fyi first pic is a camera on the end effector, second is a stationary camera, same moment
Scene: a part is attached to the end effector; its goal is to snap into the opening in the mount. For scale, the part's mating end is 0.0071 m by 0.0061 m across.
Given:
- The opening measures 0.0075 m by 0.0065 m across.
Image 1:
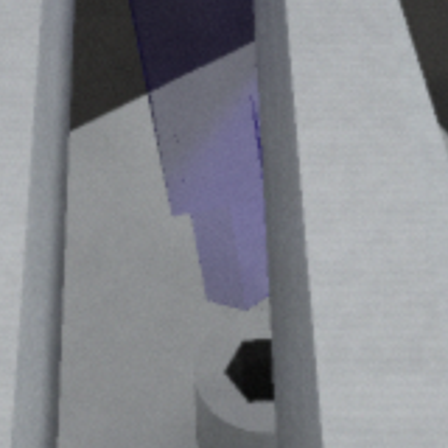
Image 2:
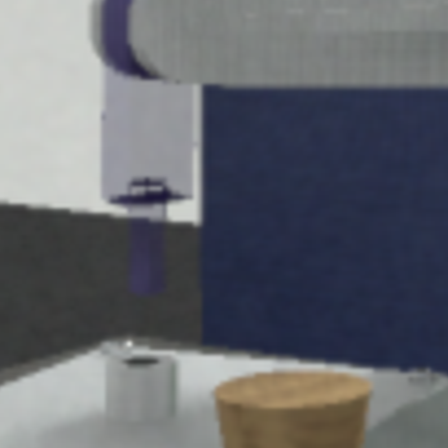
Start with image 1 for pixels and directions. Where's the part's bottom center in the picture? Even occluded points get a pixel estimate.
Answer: [240, 278]
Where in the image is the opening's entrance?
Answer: [266, 369]
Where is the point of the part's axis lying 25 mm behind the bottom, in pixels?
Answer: [205, 64]
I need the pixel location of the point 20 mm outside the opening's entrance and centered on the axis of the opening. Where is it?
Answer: [267, 225]
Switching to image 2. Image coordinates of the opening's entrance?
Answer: [141, 361]
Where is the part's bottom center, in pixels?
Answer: [146, 290]
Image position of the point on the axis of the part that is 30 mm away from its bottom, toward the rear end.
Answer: [148, 127]
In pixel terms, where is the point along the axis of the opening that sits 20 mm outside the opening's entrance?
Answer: [139, 252]
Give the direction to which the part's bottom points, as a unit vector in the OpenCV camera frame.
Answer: [-0.06, 0.98, 0.18]
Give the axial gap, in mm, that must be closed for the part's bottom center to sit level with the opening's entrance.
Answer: 13 mm
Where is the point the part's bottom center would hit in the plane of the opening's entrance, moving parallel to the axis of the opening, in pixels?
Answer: [147, 363]
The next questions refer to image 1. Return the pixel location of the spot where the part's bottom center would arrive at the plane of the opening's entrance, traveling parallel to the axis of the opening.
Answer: [241, 372]
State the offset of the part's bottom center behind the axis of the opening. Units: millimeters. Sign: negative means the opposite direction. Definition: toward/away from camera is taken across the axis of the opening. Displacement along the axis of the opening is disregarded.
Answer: 0
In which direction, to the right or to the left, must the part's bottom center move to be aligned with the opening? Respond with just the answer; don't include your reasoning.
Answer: right
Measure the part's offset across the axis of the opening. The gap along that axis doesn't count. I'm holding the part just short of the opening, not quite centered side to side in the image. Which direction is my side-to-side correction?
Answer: Rightward.
